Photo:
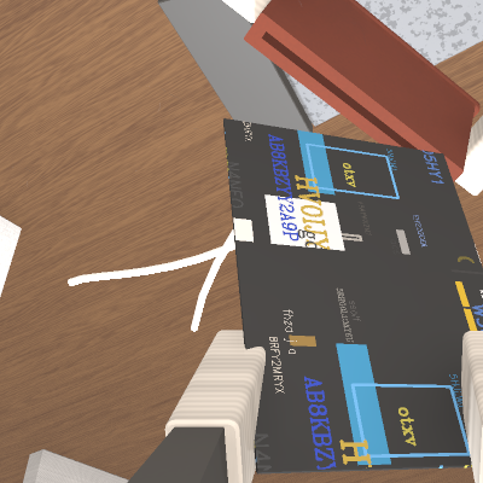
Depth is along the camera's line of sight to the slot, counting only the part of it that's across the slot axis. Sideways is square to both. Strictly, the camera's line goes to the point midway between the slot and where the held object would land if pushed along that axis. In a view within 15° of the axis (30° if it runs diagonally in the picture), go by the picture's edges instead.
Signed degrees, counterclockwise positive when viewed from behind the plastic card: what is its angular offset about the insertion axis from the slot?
+17
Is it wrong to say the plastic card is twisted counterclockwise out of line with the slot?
No
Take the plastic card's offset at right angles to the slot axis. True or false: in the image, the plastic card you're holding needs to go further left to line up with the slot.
False
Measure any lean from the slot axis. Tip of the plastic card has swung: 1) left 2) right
1
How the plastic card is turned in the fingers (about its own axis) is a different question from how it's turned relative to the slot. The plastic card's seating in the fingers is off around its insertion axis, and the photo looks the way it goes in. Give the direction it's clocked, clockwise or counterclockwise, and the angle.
clockwise, 20°
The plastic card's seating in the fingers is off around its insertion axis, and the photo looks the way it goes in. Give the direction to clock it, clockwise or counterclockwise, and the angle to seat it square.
counterclockwise, 20°
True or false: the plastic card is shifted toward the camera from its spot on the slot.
False
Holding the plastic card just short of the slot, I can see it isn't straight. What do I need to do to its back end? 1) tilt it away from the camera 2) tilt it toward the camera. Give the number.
2
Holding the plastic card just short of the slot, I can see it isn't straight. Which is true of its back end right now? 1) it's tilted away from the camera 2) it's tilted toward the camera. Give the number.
1
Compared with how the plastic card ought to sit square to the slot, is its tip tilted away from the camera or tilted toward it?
Toward it
